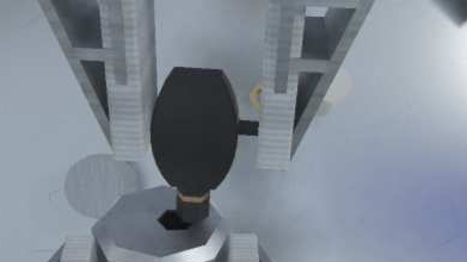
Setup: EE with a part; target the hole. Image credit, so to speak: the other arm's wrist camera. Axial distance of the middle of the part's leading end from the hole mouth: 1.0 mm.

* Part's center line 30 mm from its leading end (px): (196, 91)
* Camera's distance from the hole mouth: 15.3 cm
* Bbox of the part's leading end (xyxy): [176, 207, 208, 223]
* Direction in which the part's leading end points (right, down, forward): [-0.04, 0.83, 0.56]
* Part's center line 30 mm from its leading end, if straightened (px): (191, 96)
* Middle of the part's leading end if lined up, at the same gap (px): (176, 216)
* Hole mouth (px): (176, 219)
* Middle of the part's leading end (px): (192, 215)
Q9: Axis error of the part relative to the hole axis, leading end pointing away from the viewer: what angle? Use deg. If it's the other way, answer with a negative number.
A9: -5
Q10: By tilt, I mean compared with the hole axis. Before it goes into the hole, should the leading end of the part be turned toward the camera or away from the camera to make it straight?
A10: away
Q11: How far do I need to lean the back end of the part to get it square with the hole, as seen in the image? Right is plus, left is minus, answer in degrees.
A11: -2°
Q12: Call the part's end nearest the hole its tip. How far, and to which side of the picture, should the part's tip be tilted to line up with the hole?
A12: 2° to the right
